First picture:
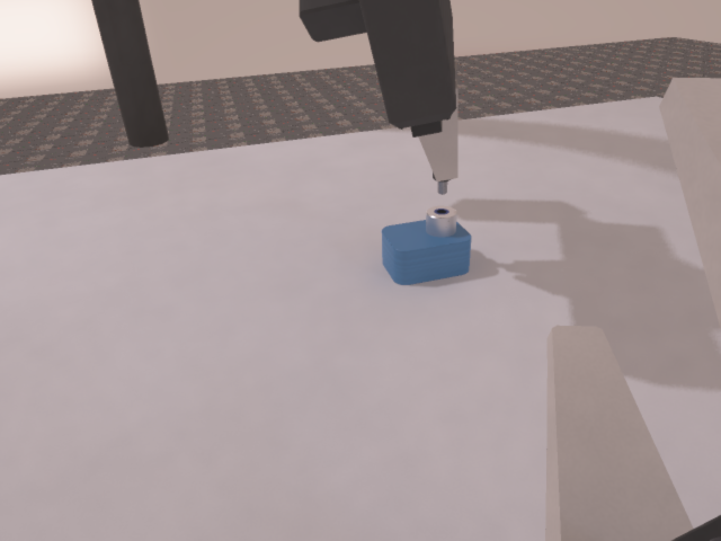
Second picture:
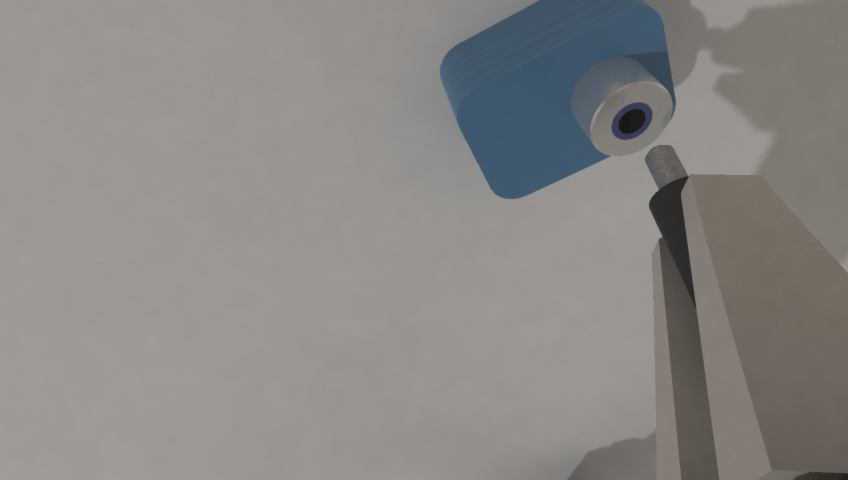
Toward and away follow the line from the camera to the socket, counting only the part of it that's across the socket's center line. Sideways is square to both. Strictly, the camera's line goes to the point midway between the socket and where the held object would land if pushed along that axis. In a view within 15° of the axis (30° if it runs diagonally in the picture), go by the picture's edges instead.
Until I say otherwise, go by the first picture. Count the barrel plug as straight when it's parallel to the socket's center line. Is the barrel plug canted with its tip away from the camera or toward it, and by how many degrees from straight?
Tip away from the camera, 13°
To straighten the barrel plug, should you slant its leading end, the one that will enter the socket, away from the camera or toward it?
toward
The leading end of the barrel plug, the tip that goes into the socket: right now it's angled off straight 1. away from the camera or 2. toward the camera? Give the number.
1
